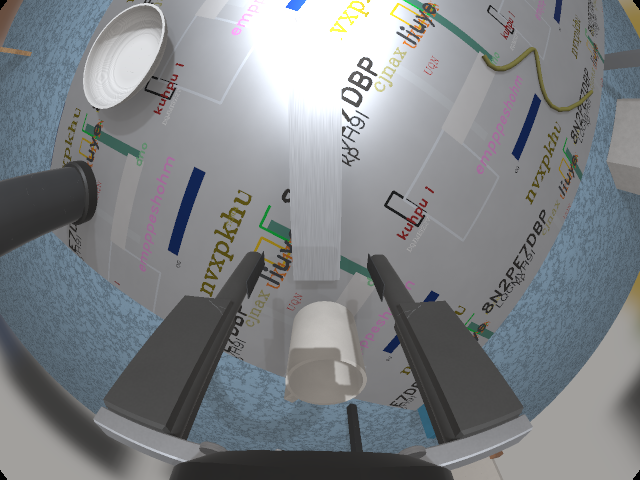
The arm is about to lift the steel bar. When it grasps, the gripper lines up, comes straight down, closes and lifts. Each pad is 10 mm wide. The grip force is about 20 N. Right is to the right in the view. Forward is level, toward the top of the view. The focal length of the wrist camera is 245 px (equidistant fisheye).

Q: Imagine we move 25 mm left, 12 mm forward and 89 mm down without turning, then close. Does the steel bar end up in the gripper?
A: No.
